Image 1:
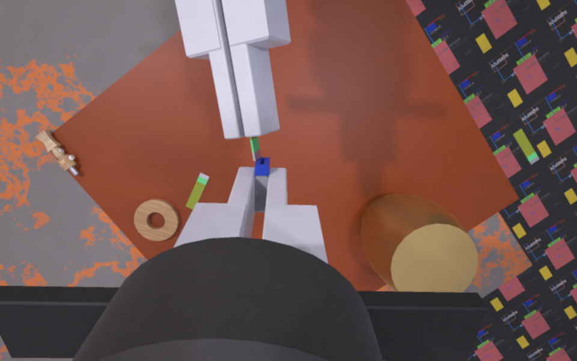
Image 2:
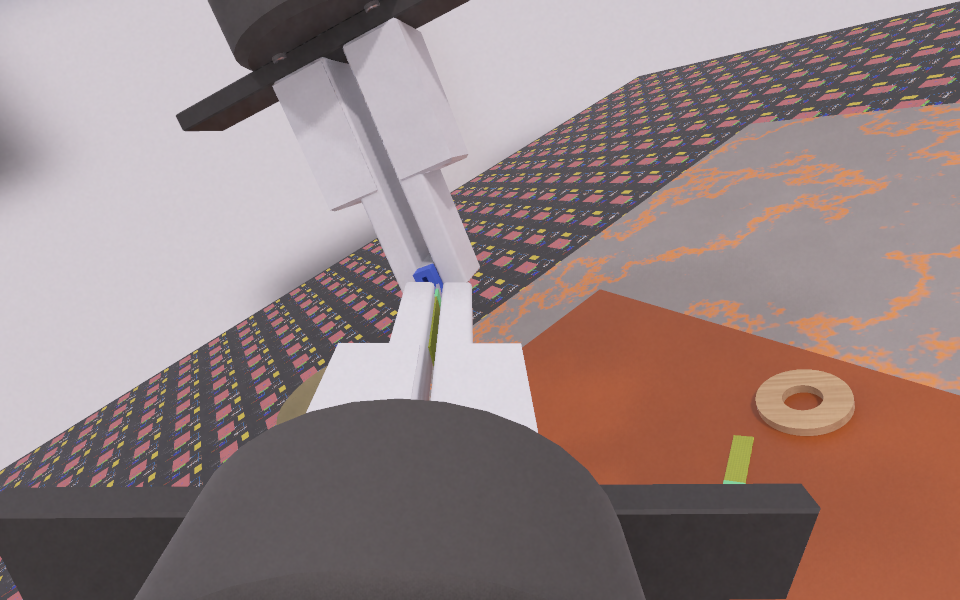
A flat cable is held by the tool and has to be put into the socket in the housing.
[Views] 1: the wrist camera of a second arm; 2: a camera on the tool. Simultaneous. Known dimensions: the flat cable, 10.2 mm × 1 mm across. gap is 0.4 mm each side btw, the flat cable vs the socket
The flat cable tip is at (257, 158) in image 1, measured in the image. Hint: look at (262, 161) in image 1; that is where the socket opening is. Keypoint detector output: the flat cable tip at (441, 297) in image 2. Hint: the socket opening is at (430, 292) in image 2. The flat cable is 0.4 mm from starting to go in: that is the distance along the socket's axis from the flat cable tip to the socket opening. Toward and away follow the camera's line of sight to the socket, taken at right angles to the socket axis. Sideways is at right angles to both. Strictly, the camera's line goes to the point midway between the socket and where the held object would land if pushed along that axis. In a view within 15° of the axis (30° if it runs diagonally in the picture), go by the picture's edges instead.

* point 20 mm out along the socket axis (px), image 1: (262, 119)
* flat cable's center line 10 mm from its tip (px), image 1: (254, 138)
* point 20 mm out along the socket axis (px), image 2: (414, 319)
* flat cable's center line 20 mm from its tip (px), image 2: (438, 325)
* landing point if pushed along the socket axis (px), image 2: (441, 297)
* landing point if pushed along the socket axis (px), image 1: (257, 159)
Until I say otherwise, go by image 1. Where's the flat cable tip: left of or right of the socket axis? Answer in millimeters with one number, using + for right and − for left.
-2.4
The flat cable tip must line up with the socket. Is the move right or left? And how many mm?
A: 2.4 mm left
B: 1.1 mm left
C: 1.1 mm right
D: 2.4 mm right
D
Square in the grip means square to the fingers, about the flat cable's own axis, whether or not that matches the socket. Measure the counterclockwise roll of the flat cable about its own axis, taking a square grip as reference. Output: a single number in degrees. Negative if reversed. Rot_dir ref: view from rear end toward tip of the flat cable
12
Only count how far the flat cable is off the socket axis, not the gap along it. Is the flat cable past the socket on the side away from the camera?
Yes
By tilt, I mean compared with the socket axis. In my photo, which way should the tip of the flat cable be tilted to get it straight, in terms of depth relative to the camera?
Away from the camera
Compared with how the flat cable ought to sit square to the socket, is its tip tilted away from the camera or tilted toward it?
Toward it
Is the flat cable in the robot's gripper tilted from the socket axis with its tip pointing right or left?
right
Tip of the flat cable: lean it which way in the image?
Left
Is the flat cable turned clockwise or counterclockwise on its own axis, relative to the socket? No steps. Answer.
clockwise
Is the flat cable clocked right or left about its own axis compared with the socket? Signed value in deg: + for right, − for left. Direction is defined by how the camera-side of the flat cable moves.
-12
